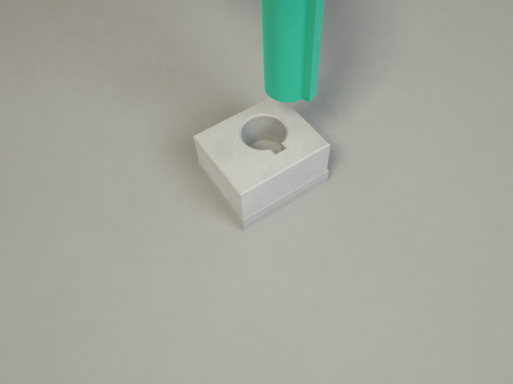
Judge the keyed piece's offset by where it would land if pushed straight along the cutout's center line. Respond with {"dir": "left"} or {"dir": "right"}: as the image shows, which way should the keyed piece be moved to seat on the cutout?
{"dir": "left"}
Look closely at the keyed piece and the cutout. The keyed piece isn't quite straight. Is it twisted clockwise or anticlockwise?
anticlockwise
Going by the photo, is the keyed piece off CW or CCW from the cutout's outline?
It's off 17° CCW.
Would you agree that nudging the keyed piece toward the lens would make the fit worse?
No
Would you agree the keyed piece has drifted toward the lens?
No
